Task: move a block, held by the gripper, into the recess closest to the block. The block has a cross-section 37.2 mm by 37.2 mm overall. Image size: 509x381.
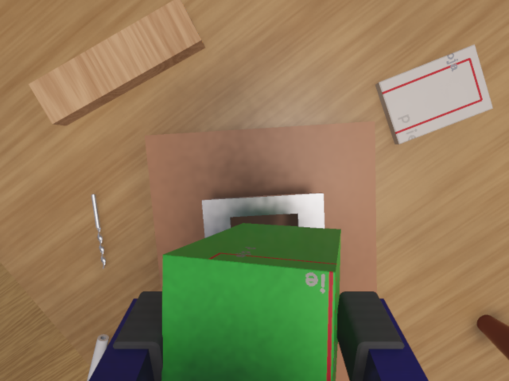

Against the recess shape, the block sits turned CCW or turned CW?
CW
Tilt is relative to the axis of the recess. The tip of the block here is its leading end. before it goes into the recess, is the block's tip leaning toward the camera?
no
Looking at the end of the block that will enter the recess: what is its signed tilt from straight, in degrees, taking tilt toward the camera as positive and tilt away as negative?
-8°
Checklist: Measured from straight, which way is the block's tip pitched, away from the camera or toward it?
The tip is pitched 8° away from the camera.
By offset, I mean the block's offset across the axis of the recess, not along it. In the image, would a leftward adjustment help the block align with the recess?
Yes
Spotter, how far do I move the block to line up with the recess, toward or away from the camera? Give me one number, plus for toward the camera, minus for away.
-6.9 mm
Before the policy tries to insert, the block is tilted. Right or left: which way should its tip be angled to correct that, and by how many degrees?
Left, 15 degrees
